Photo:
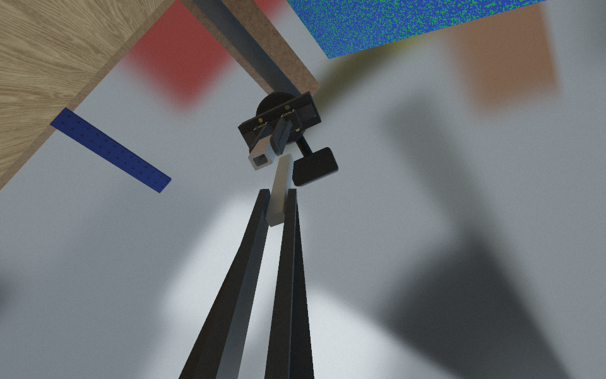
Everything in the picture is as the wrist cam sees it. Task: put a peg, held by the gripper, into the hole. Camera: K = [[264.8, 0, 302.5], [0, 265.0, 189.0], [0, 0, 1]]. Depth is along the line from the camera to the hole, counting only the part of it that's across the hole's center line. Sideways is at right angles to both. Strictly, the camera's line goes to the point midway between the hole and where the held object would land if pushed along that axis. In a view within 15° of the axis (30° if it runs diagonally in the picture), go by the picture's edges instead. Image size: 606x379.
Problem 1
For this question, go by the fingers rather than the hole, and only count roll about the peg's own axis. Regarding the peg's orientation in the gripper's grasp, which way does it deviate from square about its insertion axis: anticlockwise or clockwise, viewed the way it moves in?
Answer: Anticlockwise
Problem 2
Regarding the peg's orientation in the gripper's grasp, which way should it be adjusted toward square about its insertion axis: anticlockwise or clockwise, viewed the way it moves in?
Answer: Clockwise
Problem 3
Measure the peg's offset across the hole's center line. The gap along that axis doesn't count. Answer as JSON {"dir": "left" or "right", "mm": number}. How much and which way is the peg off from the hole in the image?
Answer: {"dir": "right", "mm": 16.4}
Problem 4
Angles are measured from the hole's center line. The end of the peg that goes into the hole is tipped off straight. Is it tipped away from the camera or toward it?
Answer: toward
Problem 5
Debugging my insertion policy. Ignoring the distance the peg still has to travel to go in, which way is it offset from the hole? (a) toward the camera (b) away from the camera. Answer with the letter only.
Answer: a
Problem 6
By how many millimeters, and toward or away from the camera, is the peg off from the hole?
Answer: 13.1 mm toward the camera.
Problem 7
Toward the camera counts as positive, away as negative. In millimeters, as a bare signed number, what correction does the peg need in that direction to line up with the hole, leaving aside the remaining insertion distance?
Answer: -13.1
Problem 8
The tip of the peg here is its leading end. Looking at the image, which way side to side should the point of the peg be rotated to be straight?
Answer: Right
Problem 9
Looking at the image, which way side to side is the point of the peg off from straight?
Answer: Left
